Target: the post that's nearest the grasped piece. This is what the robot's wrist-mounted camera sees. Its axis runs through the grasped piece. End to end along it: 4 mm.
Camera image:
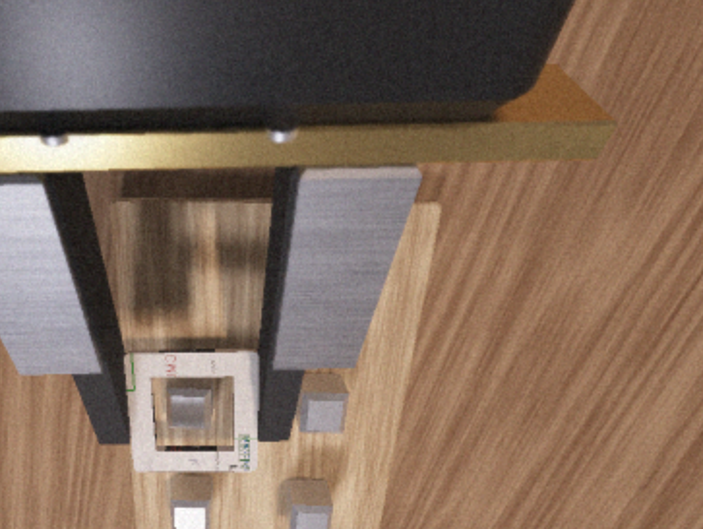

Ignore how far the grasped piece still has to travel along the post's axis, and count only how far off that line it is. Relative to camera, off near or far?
Near
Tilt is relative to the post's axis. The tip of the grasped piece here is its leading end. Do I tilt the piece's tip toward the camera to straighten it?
Yes.
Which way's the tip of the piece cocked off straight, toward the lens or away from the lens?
Away
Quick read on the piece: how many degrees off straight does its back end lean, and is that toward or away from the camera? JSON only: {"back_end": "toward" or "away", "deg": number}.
{"back_end": "toward", "deg": 4}
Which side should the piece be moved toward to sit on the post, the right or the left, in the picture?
left
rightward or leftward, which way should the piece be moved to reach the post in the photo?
leftward
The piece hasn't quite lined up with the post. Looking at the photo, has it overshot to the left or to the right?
It has overshot to the right.
